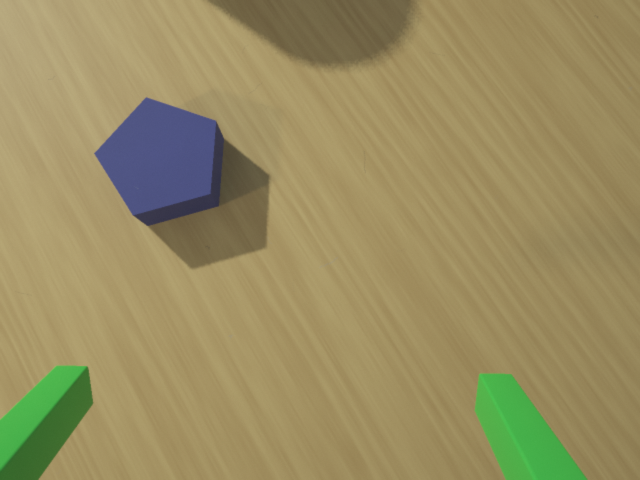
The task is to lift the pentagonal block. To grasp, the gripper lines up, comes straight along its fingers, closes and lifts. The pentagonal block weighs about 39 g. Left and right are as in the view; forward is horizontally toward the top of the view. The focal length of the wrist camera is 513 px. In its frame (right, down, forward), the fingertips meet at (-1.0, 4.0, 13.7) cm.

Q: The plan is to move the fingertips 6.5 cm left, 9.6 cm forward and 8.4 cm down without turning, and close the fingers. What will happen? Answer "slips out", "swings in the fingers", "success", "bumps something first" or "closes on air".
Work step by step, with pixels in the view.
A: Open fingertips: (51, 162) and (270, 166)
Their height above the table: 1.3 cm
Way in: clear.
The fingers overlap it by 1.1 cm from their tips.
Width at the pads: 5.4 cm
Once gripped, the pads press on it head-on.
Weight: about 39 g
Center of mass: (166, 163)
The pads can hold that.
Answer: success
